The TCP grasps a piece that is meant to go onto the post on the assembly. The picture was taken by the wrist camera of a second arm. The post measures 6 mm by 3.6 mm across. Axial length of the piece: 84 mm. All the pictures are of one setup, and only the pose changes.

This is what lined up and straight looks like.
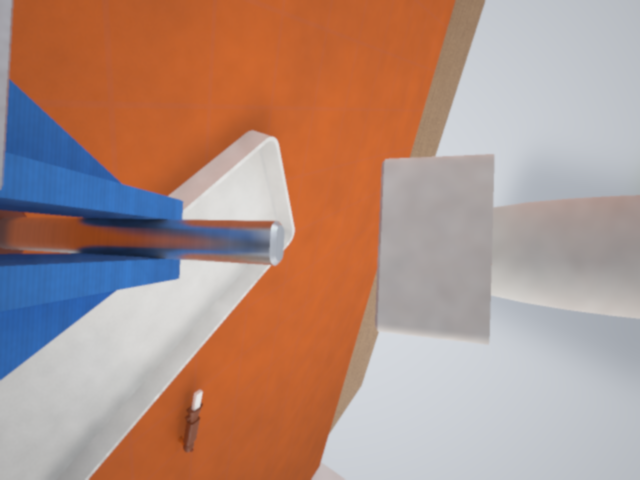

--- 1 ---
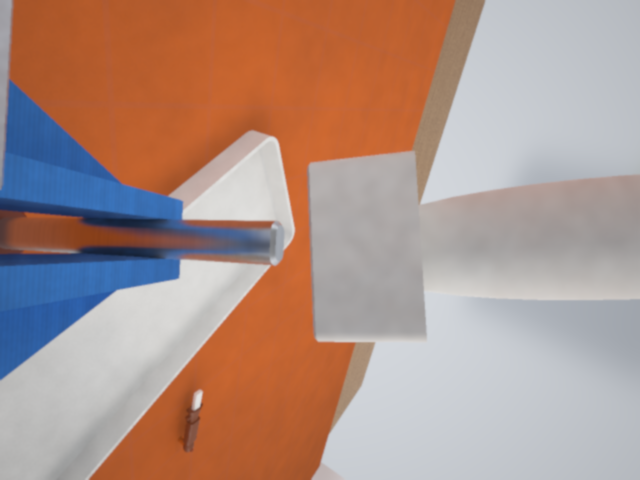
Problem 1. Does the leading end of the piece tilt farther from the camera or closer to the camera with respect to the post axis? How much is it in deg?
6.3° closer

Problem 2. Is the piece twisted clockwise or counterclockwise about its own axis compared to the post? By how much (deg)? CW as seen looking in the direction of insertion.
0.0°

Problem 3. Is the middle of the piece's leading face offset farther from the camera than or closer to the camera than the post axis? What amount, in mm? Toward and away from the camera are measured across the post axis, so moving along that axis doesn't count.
3.6 mm closer

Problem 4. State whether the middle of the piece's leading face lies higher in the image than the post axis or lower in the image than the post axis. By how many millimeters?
1.0 mm lower
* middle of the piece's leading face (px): x=327, y=252
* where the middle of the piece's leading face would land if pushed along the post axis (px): x=266, y=250

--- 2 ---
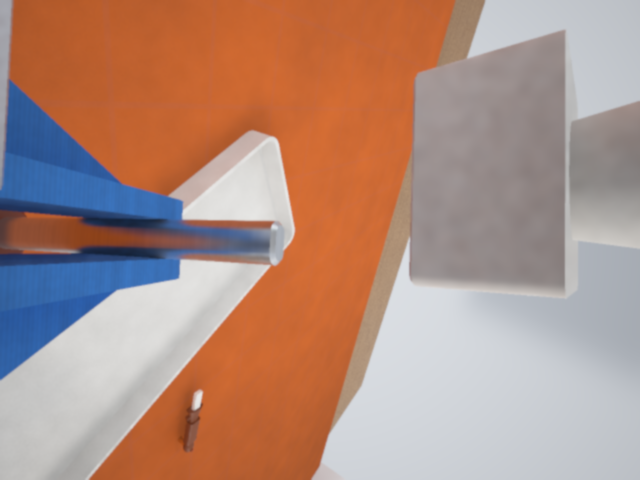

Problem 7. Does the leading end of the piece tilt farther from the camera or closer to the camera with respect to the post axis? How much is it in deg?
17.4° farther

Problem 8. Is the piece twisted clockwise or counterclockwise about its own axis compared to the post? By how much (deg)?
0.2° counterclockwise

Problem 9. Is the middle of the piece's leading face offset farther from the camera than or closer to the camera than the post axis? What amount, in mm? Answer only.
6.3 mm closer

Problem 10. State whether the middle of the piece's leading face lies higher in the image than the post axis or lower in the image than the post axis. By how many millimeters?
6.0 mm higher
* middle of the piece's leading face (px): x=442, y=192
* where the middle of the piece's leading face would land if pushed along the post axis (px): x=256, y=194

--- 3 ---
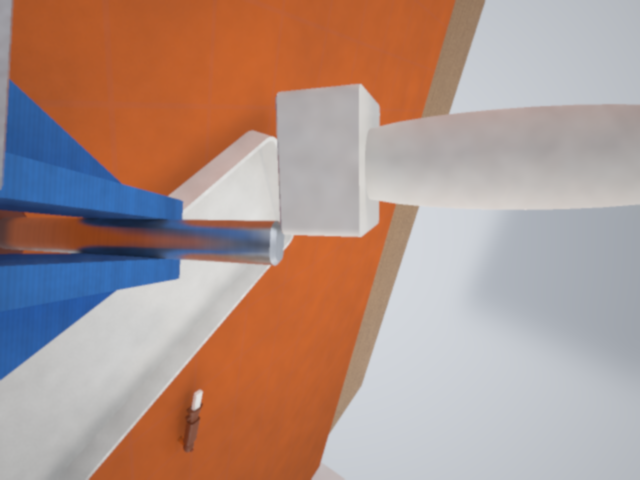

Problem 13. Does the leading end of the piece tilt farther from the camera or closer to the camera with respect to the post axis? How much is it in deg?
2.4° closer

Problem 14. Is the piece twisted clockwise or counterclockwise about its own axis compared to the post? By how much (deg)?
13.3° counterclockwise

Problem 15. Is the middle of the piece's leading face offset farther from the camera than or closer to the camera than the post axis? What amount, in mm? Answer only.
5.4 mm farther

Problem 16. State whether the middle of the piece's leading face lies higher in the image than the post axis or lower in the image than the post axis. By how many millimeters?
10.5 mm higher
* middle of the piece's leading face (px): x=299, y=166
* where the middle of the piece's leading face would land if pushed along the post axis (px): x=295, y=166

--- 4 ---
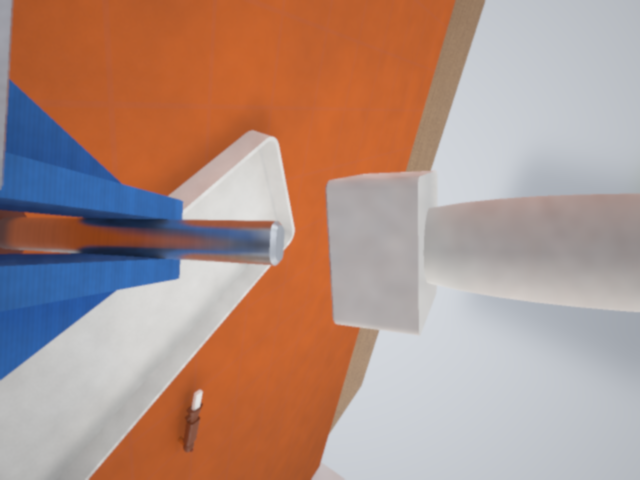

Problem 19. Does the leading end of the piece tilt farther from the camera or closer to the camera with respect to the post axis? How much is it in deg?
4.5° farther

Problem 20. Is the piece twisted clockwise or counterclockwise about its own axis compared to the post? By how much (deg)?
16.3° counterclockwise

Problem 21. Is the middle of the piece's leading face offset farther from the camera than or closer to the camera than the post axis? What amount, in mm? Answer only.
4.1 mm farther

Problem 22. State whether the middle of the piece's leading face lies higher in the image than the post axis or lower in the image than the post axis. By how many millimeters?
0.4 mm higher
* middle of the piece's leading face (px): x=350, y=242
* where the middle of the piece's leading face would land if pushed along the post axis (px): x=292, y=240

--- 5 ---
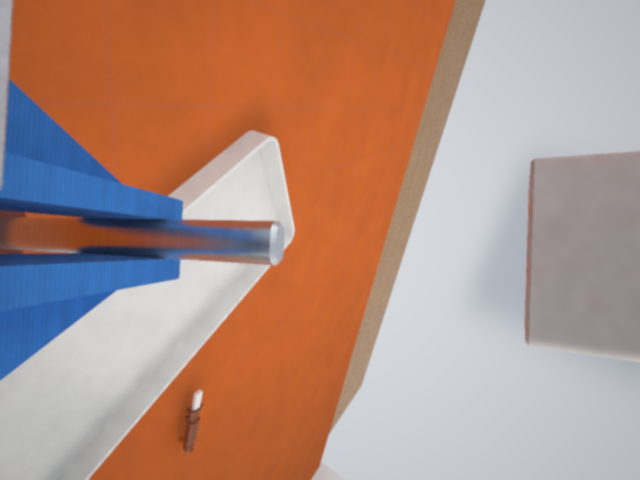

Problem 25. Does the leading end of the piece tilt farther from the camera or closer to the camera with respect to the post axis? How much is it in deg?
9.0° farther

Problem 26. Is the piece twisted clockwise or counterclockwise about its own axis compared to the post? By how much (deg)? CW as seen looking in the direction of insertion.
0.4° counterclockwise

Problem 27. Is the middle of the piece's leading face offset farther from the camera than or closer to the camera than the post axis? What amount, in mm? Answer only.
2.0 mm farther

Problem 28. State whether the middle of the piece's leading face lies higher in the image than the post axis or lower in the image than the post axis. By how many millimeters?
0.1 mm lower
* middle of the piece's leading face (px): x=527, y=253
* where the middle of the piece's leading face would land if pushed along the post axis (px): x=286, y=244

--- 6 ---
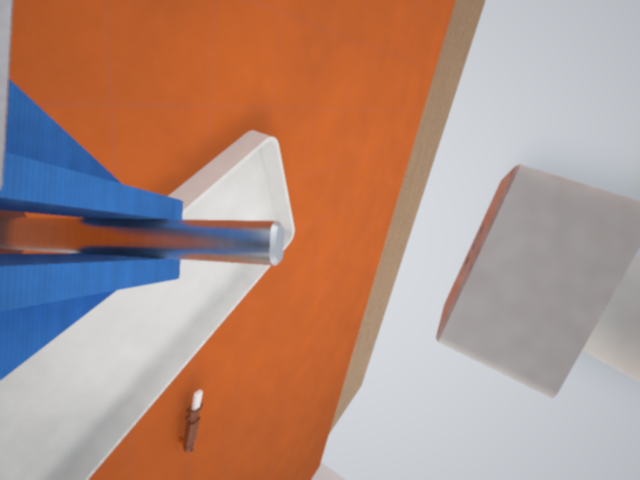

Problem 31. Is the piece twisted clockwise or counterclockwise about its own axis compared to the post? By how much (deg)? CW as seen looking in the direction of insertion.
7.8° counterclockwise

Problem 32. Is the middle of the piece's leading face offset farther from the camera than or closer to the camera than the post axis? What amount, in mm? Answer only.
1.2 mm closer

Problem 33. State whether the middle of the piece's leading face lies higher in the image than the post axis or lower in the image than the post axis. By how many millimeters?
0.0 mm
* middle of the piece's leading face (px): x=472, y=249
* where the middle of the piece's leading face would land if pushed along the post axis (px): x=275, y=242

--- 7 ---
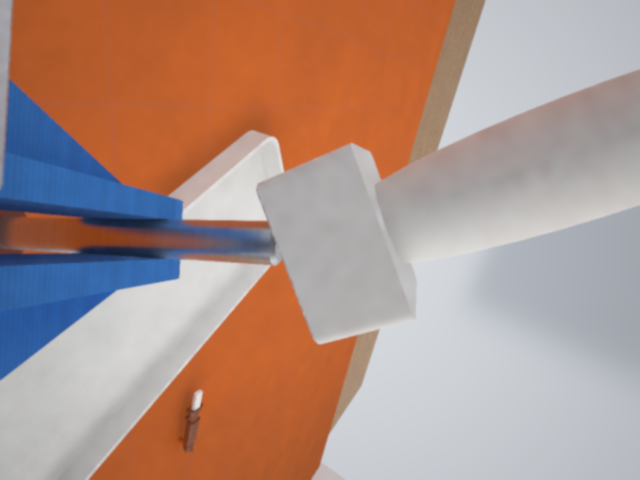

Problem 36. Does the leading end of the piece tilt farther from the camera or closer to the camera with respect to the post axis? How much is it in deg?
0.9° closer

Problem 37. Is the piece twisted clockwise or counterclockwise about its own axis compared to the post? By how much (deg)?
14.2° counterclockwise

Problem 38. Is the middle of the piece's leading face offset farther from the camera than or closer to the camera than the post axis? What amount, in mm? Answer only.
3.4 mm closer

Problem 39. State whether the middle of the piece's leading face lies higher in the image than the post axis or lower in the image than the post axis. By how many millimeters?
1.0 mm lower
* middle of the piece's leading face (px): x=306, y=252
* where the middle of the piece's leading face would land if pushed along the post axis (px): x=267, y=250
